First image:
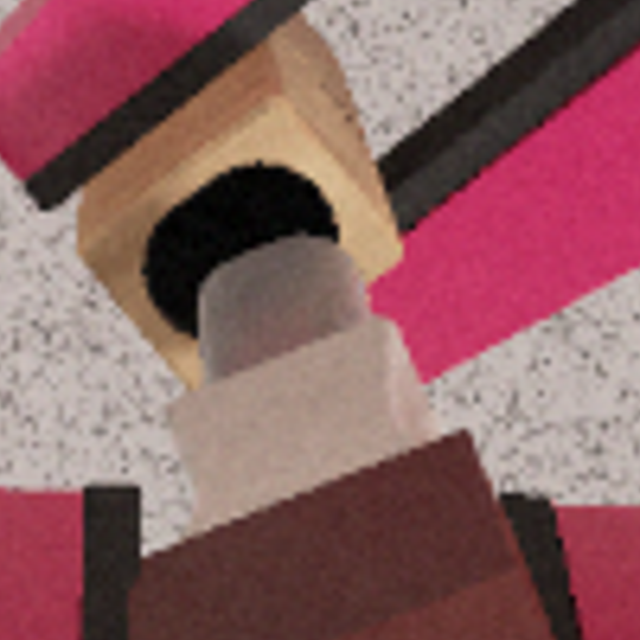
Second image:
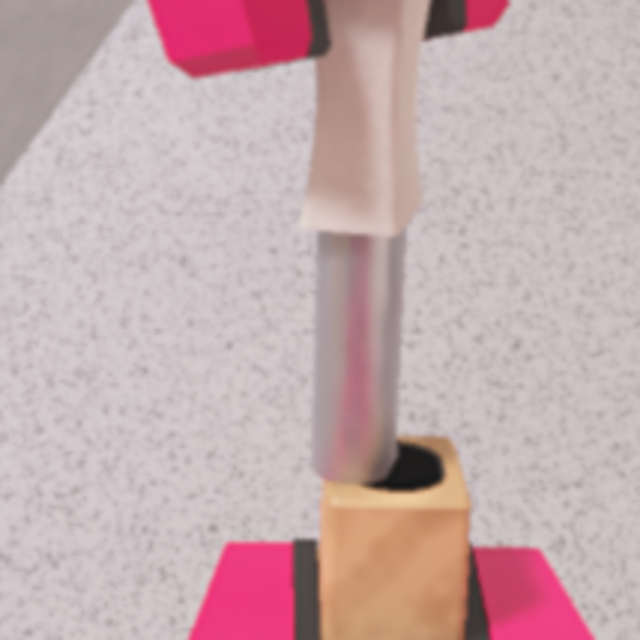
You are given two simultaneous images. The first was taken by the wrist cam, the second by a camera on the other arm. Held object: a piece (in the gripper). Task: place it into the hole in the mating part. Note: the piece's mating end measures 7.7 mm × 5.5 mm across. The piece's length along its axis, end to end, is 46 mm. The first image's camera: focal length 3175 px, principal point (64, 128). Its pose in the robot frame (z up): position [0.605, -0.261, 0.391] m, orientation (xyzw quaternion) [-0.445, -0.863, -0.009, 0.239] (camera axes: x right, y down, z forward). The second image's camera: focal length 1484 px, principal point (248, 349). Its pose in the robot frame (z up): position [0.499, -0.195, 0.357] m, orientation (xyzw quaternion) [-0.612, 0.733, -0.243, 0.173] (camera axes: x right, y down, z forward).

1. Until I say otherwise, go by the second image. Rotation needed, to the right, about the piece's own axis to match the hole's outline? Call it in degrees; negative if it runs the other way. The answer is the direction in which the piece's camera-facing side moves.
15
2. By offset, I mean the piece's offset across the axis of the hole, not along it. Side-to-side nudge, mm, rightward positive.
2.8 mm
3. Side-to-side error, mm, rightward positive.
-2.8 mm
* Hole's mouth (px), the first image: (240, 253)
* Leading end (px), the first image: (280, 301)
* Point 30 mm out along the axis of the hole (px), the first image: (276, 483)
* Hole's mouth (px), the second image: (394, 465)
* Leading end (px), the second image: (353, 462)
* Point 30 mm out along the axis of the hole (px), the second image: (415, 28)
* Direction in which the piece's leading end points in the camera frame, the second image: [-0.01, 0.94, 0.33]
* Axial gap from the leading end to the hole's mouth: 0.2 mm
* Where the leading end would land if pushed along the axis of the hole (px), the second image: (353, 464)
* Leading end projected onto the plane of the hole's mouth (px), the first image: (279, 300)
